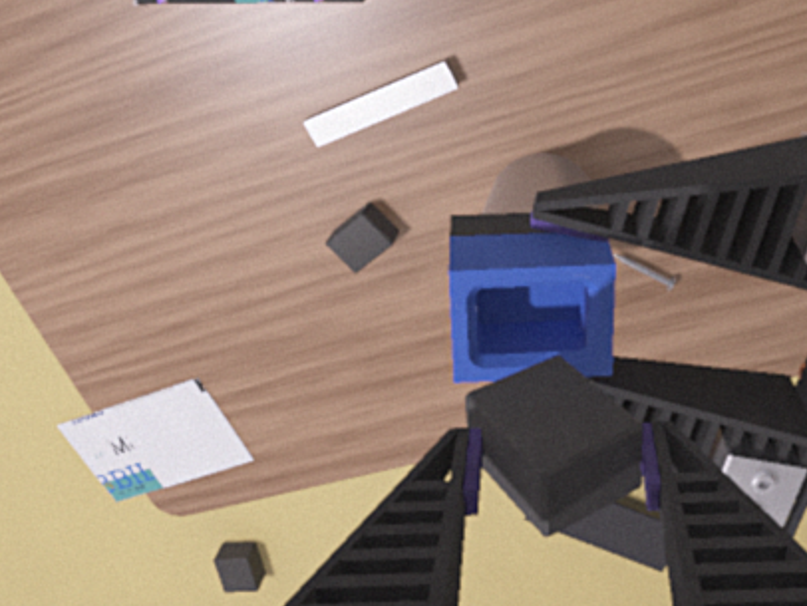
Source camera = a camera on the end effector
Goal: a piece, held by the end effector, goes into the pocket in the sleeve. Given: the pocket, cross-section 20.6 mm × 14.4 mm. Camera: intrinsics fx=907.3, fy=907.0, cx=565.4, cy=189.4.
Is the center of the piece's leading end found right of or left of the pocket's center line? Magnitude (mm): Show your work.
Leading end at (513,402), pocket at (533,325)
Gap along the axis ≈ 11.1 mm
Pushed straight in, it lands at (510,366)
Its miss has a component of 27.0 px left
Scale that way ≈ 5.43 px/mm
Offset = 27.0 / 5.43 = 5.0 mm
Answer: Left, 5.0 mm
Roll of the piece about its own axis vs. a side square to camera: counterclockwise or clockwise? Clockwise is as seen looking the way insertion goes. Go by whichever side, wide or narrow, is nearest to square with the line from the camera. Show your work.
Across its leading end, its midline runs from (468,422) to (556,383)
Square to the camera, that would run from (477,441) to (549,363)
So it's rolled about 33° clockwise
Answer: Clockwise
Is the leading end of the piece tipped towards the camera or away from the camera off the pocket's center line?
Towards
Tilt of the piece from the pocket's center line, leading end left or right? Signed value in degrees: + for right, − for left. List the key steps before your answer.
Leading end at (513,402)
20 mm back along its center line: (580,466)
If it were straight, that would be at (520,481)
The difference has a component of 61.5 px right
At about 6.38 px/mm, that's 61.5 / 6.38 = 9.6 mm
Its rear end leans asin(9.6 / 20) = 29° that way, so its leading end points left
Answer: -29
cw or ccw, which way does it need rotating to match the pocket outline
cw
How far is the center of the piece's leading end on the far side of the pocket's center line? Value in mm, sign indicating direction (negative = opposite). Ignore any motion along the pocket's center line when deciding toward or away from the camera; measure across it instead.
8.3
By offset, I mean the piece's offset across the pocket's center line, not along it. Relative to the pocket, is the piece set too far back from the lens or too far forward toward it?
Too far back from the lens, 8.3 mm.
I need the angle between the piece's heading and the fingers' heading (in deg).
34°
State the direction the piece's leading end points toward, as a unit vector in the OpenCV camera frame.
[-0.57, -0.33, 0.75]
